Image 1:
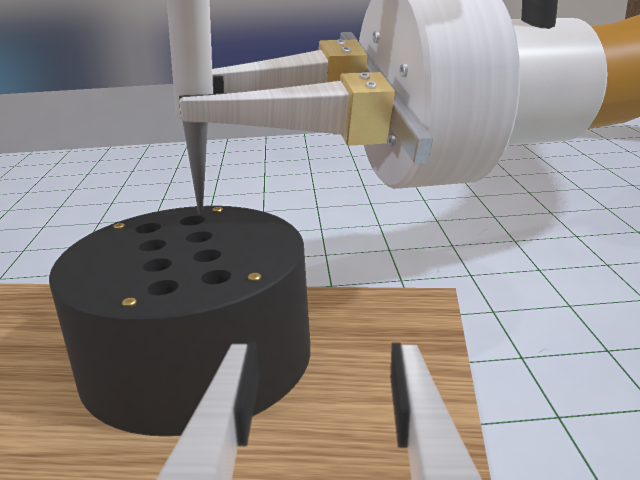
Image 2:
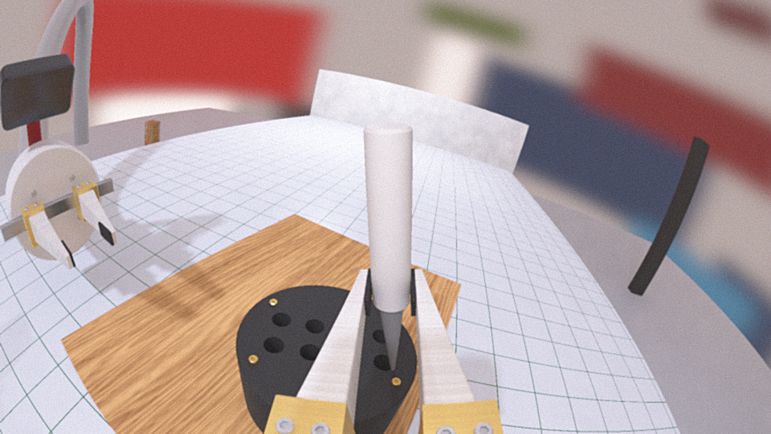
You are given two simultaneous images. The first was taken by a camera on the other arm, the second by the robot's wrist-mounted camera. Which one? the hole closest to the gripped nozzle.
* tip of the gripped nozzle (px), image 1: (200, 213)
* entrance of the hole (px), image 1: (192, 220)
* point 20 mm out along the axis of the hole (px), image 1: (185, 176)
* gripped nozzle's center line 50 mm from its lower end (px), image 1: (194, 109)
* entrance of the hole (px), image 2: (383, 362)
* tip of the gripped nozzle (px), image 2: (392, 368)
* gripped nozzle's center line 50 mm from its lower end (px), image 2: (391, 296)
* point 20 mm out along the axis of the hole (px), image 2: (393, 337)
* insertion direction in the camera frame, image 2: [-0.24, 0.89, 0.40]
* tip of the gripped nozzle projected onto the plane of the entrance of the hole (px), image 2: (392, 370)
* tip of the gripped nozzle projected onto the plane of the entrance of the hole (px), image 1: (200, 215)
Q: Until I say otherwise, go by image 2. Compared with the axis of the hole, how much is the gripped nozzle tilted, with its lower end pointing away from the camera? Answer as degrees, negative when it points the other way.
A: 7
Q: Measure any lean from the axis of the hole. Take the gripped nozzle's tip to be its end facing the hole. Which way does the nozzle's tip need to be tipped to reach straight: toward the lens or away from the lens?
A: Toward the lens, by 7°.
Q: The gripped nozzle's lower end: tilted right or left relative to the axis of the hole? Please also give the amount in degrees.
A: right, 13 degrees
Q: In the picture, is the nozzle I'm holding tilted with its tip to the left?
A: No
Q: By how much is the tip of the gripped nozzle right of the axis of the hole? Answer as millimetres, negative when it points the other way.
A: 5.5
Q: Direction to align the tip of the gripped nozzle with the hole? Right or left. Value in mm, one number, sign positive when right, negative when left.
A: -5.5
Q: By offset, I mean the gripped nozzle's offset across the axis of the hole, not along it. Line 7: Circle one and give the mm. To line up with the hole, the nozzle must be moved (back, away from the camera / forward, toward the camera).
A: Back, away from the camera, 2.7 mm
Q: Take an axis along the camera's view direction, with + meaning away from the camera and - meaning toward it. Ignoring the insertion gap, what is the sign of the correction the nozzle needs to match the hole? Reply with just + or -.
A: +
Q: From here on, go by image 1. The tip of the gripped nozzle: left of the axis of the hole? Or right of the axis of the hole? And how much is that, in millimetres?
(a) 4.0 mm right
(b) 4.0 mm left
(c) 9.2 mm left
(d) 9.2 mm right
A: a
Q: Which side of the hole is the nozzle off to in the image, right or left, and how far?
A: Right, 4.0 mm
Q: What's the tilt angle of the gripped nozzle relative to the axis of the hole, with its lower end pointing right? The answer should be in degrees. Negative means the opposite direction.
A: -4
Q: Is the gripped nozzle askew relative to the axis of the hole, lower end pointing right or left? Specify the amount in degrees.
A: left, 4 degrees
